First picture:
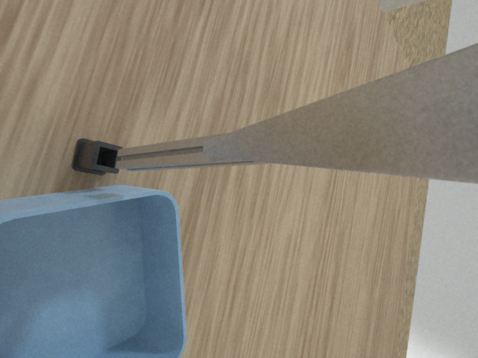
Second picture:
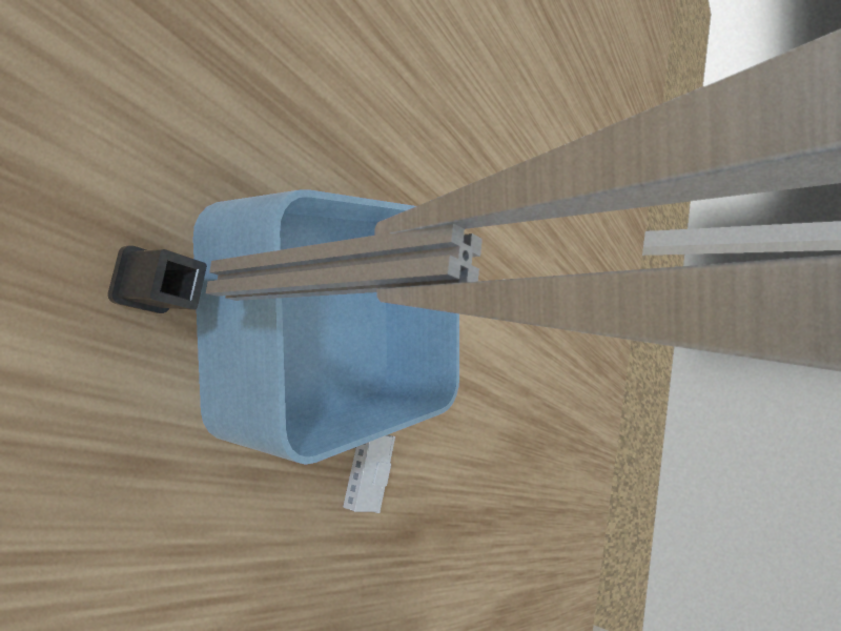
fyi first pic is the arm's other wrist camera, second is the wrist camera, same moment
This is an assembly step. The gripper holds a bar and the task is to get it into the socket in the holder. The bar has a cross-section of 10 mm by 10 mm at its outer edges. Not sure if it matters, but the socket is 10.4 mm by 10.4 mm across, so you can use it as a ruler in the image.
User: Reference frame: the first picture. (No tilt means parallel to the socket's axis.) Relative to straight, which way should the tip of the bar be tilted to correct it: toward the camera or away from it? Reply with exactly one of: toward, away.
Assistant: away

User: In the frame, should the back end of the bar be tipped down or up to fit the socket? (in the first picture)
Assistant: down

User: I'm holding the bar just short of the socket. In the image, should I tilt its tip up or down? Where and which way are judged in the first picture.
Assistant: Up

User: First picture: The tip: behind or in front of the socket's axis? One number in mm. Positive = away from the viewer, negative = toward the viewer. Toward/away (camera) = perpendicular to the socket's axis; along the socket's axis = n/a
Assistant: -0.1

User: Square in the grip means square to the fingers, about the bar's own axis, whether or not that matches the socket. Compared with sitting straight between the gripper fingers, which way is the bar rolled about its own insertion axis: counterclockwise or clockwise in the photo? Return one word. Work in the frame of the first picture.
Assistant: clockwise

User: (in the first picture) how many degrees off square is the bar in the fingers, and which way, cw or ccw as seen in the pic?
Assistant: 13.1° cw

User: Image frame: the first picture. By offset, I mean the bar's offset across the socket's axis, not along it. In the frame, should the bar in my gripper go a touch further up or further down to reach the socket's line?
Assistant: up
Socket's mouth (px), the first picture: (107, 157)
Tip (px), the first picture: (125, 160)
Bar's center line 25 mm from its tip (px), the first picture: (153, 157)
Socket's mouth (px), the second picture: (179, 280)
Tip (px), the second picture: (223, 281)
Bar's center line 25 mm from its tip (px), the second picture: (272, 276)
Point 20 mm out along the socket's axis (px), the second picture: (215, 280)
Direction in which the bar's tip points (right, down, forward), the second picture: [-0.76, 0.01, 0.65]
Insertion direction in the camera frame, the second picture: [-0.80, -0.04, 0.59]
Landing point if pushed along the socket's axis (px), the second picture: (183, 281)
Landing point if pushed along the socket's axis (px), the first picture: (107, 160)

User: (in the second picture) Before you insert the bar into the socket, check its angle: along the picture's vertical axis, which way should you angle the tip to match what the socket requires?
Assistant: Up
